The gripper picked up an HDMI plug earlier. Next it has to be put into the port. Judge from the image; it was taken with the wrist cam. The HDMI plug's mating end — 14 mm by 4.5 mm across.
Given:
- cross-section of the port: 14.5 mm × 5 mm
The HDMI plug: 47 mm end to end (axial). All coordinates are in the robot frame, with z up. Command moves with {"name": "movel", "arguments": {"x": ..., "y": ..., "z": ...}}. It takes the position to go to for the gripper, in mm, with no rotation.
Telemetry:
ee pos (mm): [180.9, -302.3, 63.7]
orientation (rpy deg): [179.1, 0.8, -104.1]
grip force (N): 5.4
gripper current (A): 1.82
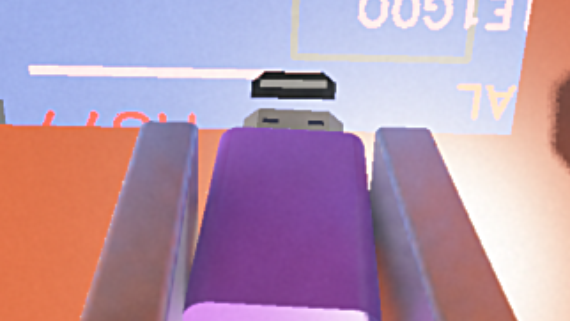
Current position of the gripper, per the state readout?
[180.9, -302.3, 63.7]

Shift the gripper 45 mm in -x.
{"name": "movel", "arguments": {"x": 135.9, "y": -302.3, "z": 63.7}}
